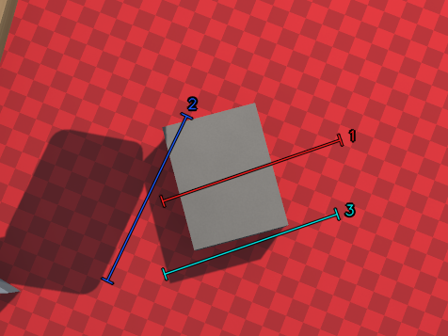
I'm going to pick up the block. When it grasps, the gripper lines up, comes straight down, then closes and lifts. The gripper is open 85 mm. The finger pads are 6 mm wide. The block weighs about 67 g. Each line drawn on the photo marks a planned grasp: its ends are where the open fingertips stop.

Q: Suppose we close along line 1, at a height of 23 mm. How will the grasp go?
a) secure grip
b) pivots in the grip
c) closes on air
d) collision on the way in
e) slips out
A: a
